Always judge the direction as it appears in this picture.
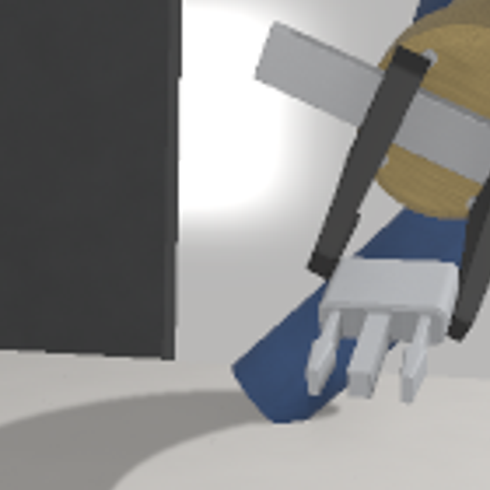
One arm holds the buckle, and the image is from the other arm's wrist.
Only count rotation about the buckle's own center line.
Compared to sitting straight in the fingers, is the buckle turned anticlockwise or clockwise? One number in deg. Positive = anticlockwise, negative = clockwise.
+25
